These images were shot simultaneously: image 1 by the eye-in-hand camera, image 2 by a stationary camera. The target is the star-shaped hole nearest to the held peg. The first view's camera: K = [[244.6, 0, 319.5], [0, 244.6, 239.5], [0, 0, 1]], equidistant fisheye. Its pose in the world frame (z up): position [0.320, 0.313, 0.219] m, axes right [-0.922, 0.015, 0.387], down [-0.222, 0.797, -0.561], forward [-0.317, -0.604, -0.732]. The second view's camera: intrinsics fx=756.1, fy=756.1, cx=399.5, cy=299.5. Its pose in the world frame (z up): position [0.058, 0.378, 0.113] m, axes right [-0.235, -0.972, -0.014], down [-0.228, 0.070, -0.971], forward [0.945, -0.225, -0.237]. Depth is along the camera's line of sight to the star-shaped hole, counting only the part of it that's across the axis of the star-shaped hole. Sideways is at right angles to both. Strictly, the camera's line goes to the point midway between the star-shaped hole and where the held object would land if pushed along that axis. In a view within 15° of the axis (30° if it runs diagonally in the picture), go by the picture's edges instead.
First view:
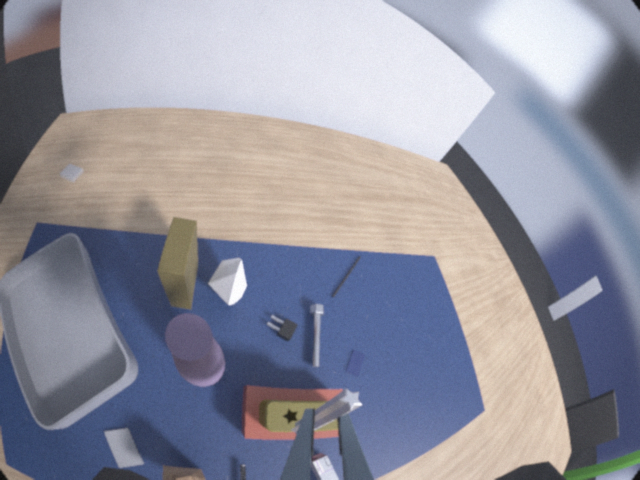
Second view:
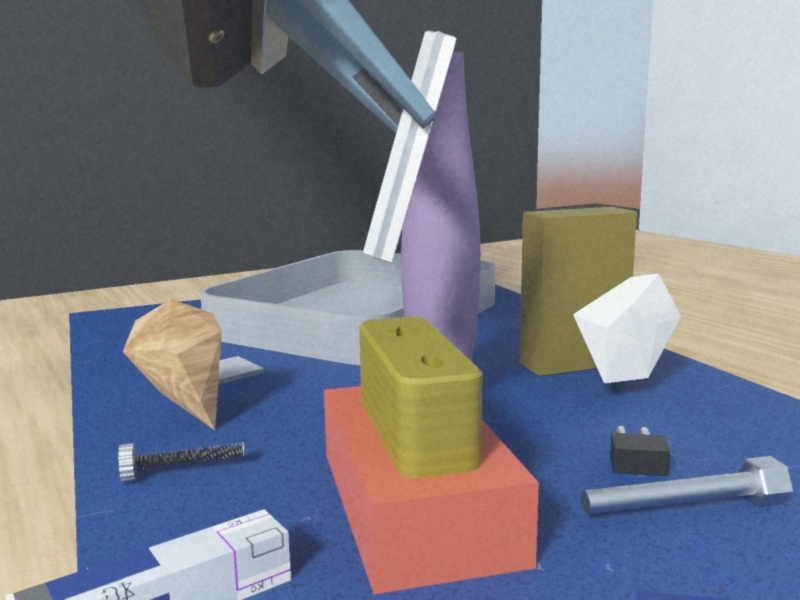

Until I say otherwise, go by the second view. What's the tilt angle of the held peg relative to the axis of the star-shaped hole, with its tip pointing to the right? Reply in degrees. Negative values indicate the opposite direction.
-17
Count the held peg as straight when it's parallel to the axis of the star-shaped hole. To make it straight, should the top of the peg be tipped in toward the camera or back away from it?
It should be tipped 4 degrees in toward the camera.
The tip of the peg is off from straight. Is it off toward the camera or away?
toward
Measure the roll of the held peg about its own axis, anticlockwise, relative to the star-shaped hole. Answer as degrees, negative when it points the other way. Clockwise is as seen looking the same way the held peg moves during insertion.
0
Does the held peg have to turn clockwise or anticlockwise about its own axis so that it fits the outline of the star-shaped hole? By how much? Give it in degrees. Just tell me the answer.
0°
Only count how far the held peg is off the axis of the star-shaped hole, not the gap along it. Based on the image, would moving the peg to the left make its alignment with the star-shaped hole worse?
Yes
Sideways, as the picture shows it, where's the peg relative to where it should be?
Too far left
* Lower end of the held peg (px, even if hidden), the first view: (298, 430)
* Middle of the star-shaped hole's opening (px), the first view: (290, 416)
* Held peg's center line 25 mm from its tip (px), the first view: (313, 421)
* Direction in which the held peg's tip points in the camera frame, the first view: [-0.37, 0.77, 0.52]
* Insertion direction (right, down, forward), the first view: [-0.39, 0.56, 0.73]
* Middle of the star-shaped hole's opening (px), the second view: (404, 331)
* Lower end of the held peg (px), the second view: (378, 258)
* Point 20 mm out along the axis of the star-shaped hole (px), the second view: (403, 265)
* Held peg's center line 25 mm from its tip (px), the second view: (402, 175)
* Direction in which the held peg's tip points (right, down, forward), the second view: [-0.28, 0.95, 0.17]
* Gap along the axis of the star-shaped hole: 22.1 mm
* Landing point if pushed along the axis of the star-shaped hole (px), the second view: (380, 331)
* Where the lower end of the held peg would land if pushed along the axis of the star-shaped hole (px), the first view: (287, 426)
